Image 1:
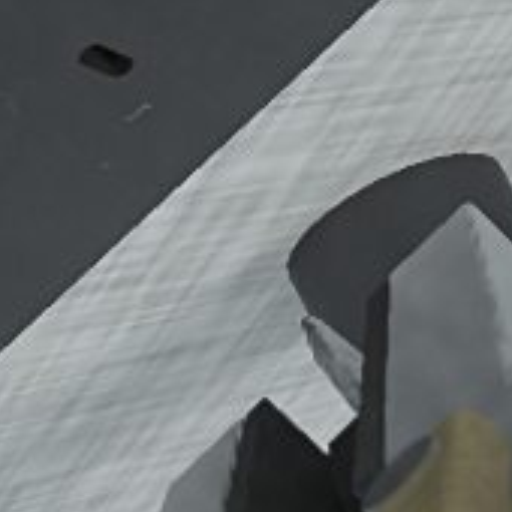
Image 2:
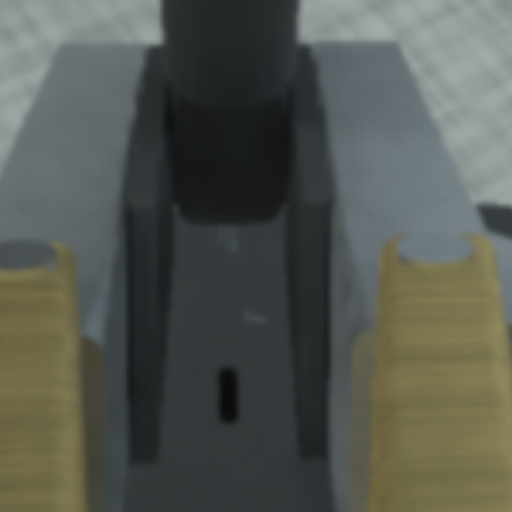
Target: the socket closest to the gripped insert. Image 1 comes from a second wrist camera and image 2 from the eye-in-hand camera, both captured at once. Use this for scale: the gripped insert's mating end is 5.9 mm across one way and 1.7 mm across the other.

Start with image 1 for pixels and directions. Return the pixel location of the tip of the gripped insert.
(310, 321)
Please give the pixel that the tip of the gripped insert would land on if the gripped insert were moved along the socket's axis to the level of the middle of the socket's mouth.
(122, 56)
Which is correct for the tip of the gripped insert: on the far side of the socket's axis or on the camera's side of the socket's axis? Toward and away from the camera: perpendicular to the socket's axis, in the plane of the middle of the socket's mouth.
Far side
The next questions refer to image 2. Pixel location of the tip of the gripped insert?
(229, 242)
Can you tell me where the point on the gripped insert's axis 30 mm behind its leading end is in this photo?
(229, 33)
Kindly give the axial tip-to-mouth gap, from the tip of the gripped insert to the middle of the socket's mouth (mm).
27 mm
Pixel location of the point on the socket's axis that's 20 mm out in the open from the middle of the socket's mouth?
(236, 290)
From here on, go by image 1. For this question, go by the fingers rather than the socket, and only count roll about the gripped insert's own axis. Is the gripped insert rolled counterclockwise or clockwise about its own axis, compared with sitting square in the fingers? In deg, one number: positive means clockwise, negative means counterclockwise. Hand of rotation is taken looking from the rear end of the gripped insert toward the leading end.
-1
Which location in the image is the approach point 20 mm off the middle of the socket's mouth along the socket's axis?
(245, 258)
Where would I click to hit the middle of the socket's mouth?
(106, 61)
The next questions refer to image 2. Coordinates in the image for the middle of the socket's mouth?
(228, 394)
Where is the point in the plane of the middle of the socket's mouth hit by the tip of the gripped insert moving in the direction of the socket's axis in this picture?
(219, 386)
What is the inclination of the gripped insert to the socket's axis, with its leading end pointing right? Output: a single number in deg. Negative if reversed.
+2
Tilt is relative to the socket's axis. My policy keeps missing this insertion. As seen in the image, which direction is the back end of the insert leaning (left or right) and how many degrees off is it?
Left, 2 degrees
